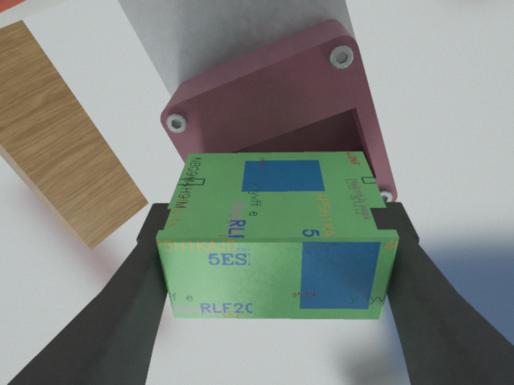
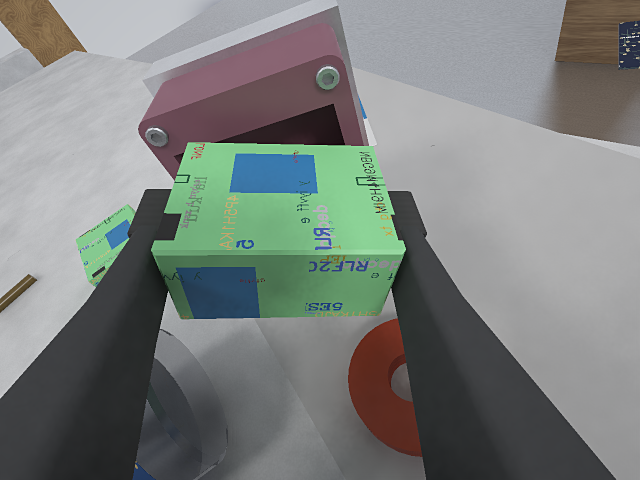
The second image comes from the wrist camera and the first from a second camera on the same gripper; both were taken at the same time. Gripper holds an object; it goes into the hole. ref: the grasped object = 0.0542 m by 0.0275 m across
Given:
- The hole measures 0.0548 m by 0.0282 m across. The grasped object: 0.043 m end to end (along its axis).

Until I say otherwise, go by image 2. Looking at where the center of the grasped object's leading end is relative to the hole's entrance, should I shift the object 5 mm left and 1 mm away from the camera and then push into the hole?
No. Turn the object 21.0° counterclockwise, as seen from its back end. Then make that move, and slide it straight in.
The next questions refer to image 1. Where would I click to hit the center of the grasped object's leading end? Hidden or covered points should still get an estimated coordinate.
(275, 188)
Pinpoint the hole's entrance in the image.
(289, 170)
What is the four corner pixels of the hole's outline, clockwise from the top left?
(202, 163), (355, 107), (376, 178), (235, 222)
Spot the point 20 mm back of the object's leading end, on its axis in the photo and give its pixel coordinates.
(275, 225)
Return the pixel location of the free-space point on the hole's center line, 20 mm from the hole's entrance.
(292, 203)
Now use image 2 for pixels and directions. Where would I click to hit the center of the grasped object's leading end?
(282, 180)
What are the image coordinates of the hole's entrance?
(267, 165)
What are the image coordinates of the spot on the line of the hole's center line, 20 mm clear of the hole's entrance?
(265, 204)
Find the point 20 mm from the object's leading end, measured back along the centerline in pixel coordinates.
(282, 223)
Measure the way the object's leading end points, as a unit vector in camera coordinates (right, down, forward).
[-0.05, -0.73, 0.68]
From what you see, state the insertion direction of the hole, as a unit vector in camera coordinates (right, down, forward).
[-0.05, -0.73, 0.68]
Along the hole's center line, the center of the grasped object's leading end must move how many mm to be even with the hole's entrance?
9 mm
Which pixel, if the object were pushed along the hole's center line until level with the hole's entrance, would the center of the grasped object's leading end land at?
(282, 163)
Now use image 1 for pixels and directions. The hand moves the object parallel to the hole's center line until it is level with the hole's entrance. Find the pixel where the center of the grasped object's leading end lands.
(274, 173)
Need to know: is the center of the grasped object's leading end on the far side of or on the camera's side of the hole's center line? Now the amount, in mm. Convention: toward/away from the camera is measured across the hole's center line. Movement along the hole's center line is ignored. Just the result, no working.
1 mm to the far side
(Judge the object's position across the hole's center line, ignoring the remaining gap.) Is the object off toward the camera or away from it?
away
